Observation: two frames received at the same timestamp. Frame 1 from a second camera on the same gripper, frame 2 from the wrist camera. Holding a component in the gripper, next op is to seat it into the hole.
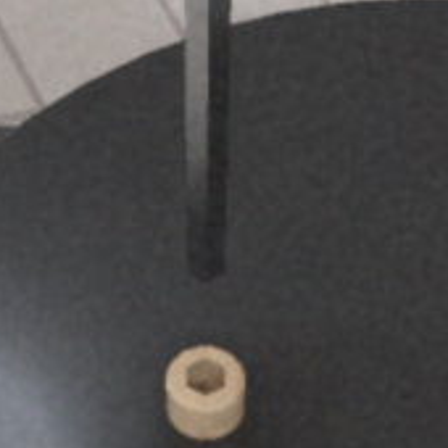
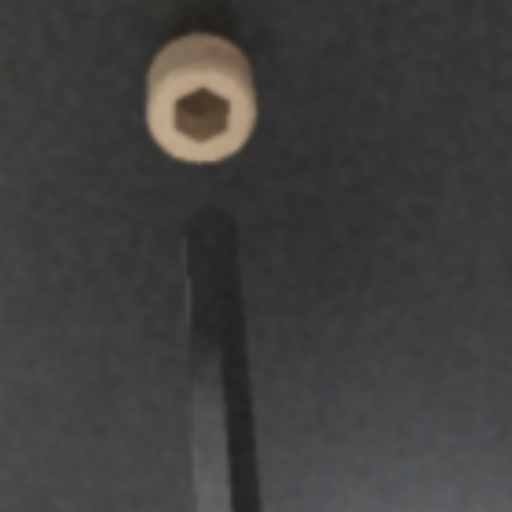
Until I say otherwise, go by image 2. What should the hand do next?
It's lined up and straight, so slide it straight in.
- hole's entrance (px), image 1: (205, 376)
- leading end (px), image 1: (206, 267)
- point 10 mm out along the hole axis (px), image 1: (206, 314)
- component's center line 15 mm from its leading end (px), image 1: (207, 147)
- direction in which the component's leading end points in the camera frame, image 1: [0.10, 0.56, 0.82]
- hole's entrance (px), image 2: (201, 115)
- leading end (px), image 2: (209, 229)
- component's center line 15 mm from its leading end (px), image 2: (217, 357)
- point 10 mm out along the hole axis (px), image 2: (206, 181)
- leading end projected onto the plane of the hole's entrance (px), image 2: (202, 114)
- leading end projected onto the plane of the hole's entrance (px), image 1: (205, 376)
